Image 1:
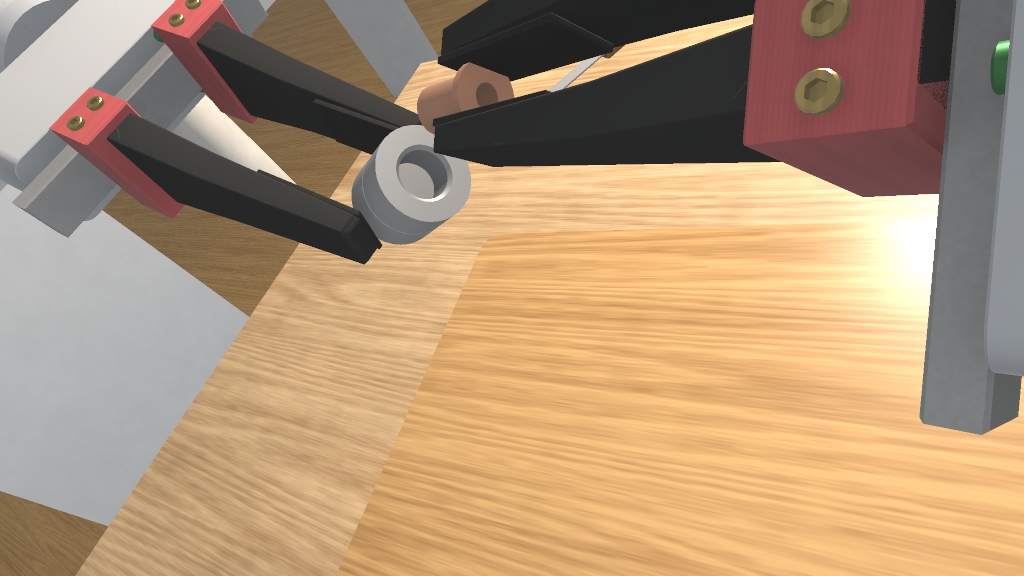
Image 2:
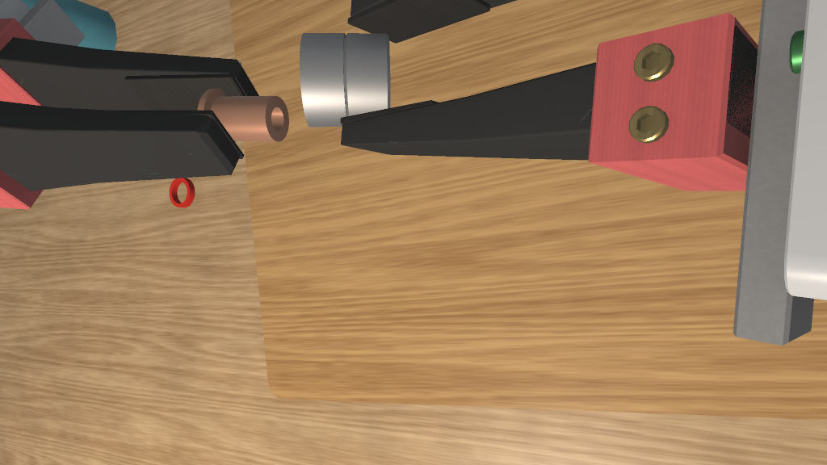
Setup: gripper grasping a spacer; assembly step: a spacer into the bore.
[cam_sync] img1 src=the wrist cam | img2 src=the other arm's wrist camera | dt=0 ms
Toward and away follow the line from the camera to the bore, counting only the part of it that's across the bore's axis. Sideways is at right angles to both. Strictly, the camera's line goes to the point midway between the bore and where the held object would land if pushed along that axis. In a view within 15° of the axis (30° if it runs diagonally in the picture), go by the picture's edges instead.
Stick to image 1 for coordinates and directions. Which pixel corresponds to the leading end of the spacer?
[437, 110]
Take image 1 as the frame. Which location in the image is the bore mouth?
[425, 172]
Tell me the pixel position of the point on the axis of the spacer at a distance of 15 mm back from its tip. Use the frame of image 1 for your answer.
[474, 100]
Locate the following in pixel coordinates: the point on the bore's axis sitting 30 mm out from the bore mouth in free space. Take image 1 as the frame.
[475, 123]
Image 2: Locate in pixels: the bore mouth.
[307, 81]
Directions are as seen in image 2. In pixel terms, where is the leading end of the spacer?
[277, 119]
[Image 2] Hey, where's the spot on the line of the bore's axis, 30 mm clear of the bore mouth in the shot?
[202, 81]
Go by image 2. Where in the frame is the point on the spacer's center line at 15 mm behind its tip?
[230, 118]
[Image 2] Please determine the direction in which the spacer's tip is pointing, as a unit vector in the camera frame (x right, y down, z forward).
[0.96, 0.07, -0.26]
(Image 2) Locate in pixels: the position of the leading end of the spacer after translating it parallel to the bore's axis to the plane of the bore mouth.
[304, 118]
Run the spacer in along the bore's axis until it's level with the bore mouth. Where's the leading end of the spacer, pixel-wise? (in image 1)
[427, 123]
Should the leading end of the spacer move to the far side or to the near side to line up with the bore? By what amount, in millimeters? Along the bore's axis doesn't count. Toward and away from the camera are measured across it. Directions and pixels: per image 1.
Near side, 11.5 mm
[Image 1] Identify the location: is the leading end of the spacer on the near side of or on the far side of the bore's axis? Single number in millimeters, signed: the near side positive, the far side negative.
-11.5
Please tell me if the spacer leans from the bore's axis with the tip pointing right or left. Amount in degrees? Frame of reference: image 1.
Left, 19 degrees
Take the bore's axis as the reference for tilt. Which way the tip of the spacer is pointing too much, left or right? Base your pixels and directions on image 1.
It points too much to the left.
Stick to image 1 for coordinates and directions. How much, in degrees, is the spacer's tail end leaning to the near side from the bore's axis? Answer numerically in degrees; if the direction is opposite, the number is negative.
2
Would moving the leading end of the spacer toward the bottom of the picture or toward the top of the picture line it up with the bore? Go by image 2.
Up
